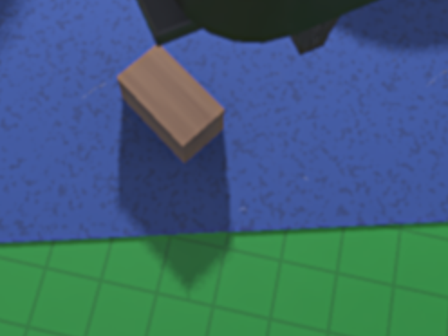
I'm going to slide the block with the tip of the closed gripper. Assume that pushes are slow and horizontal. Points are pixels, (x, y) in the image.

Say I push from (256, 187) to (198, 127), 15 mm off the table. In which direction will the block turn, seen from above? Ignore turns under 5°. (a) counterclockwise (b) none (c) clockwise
b
